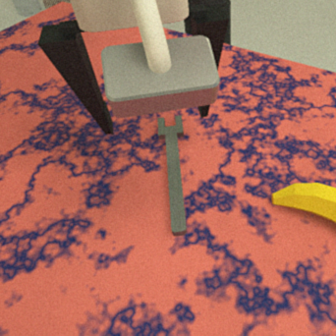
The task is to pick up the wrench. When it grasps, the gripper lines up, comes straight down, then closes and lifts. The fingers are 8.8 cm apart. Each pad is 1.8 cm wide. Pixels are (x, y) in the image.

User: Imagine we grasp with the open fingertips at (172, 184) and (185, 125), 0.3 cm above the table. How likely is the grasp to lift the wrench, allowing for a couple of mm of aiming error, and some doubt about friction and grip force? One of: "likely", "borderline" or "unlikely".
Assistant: unlikely
